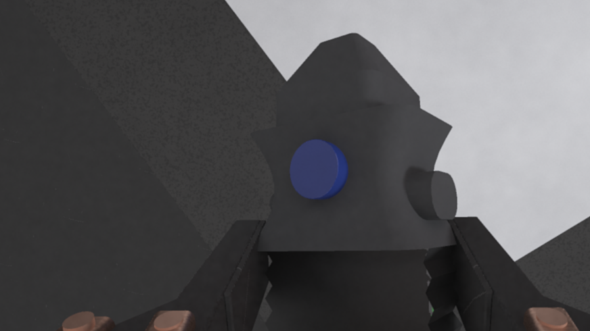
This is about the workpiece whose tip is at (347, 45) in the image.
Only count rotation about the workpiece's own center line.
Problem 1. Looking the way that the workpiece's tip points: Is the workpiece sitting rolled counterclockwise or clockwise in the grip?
Counterclockwise

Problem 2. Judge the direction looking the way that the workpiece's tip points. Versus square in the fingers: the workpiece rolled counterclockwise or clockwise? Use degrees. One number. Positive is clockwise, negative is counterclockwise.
-31

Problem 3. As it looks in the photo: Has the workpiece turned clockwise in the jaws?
No

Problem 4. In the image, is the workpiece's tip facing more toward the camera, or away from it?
Away
